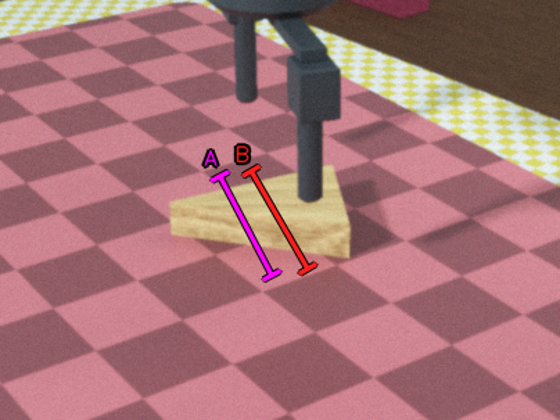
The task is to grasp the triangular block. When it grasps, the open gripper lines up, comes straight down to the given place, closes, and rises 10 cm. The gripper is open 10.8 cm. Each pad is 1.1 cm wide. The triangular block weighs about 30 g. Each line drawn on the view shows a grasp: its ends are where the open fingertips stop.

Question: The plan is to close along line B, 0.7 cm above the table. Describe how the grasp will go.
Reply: It's held firmly, and lifts cleanly.
